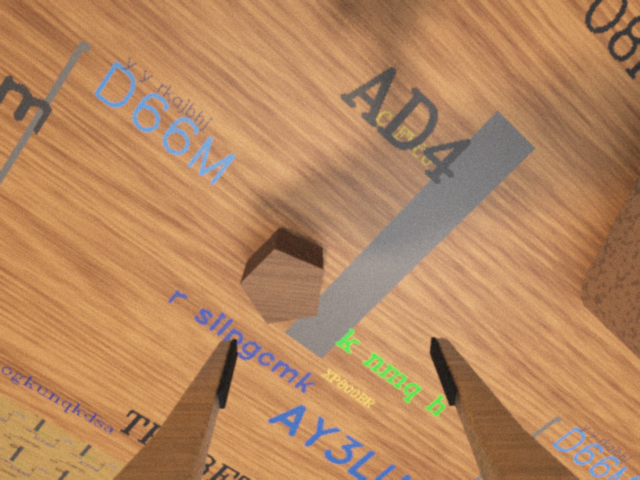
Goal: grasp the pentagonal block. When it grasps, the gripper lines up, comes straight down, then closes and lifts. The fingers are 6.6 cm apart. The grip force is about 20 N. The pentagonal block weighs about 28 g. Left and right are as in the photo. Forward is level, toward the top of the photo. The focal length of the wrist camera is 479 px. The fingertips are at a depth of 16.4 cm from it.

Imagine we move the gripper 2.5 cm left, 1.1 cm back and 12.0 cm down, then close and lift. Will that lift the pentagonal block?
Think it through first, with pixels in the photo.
Open fingertips: (225, 242) and (338, 241)
Their height above the table: 1.2 cm
Way in: clear.
The fingers overlap it by 2.0 cm from their tips.
They meet a corner or a slope.
That's too steep for friction to hold.
Answer: No.

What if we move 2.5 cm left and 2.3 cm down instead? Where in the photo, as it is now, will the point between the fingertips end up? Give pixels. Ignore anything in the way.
(267, 311)

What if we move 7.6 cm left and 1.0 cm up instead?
(97, 365)

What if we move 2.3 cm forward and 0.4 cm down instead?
(334, 282)

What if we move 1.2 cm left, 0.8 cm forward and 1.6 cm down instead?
(298, 302)

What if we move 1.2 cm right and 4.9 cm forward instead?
(373, 210)

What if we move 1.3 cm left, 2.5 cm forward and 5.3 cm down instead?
(298, 222)

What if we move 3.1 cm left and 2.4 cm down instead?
(252, 309)

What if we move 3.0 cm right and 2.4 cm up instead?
(436, 392)
